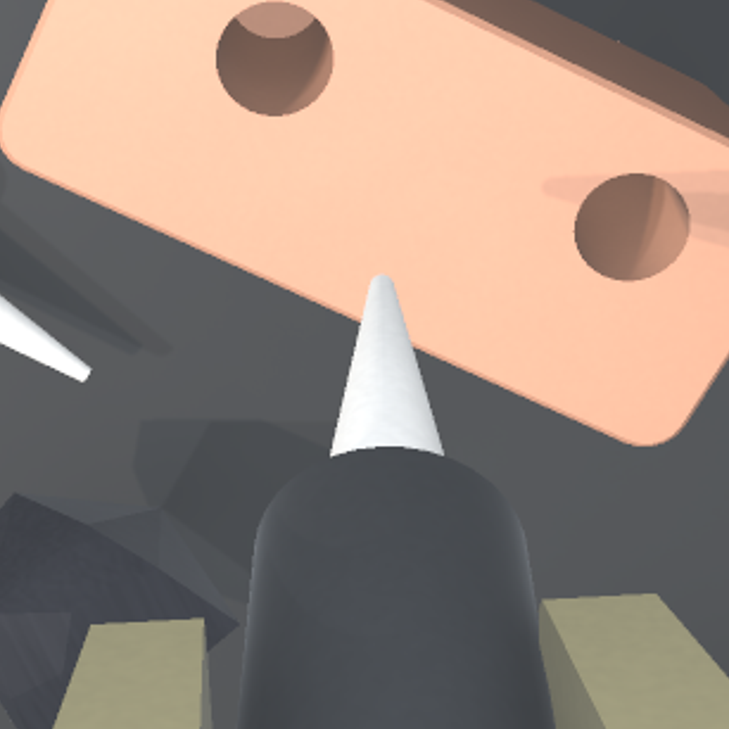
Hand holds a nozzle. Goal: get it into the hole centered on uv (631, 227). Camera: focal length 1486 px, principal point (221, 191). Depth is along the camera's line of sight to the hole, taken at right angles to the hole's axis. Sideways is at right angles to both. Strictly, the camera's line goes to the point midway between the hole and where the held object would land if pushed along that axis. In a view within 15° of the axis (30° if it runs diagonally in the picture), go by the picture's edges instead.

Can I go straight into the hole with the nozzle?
Not yet. Tilt the nozzle's back end 5 degrees to the right and 5 degrees nearer to the camera, pivoting on its tip. Shift the nozzle 21 mm to the right and 13 mm further from the camera. Then guide it straight in.
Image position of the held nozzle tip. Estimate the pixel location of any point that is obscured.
(381, 284)
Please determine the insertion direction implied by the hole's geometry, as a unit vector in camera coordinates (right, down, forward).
[0.04, -0.32, 0.95]
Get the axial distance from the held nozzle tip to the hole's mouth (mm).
23 mm
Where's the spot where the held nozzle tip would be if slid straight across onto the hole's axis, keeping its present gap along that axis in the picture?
(696, 326)
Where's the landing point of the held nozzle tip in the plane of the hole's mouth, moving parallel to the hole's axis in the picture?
(366, 192)
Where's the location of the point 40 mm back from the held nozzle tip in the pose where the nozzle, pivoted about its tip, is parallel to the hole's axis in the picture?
(431, 570)
